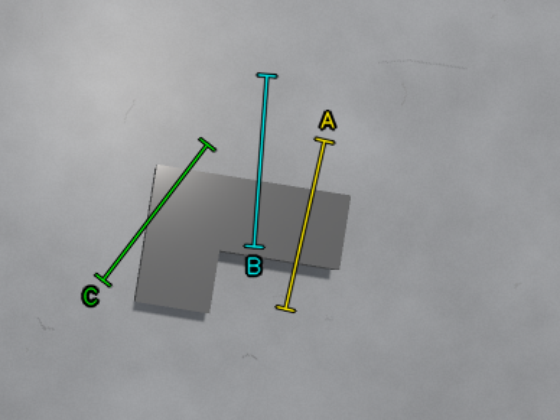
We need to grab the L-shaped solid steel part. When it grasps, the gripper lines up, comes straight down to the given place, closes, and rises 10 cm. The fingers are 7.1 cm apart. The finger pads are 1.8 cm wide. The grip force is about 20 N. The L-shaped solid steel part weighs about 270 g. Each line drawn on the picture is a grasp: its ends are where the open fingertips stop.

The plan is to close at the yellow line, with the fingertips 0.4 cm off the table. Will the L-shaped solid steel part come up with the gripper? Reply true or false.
true
